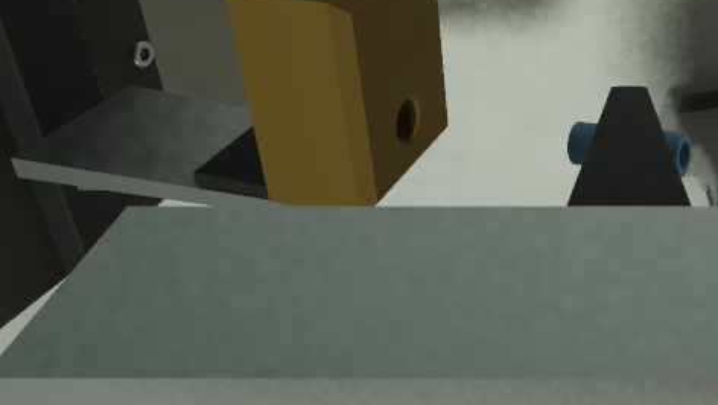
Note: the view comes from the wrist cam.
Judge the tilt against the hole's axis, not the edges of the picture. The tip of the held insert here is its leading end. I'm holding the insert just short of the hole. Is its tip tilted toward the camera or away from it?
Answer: Away from the camera.
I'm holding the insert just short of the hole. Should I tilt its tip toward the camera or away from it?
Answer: Toward the camera.
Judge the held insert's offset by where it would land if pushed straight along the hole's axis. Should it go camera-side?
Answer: Yes.
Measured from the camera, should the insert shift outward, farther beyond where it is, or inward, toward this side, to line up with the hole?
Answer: Inward
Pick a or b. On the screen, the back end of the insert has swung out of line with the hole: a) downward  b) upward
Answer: b
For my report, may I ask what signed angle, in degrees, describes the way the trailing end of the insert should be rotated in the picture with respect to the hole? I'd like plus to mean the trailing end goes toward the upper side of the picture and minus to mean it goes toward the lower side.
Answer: -3°
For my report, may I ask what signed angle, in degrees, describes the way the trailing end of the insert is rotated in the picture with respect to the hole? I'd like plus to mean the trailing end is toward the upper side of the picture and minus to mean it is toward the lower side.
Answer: +3°
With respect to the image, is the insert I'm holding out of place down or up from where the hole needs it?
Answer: up
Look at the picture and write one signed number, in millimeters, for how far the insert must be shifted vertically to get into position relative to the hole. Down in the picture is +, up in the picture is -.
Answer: +1.1 mm
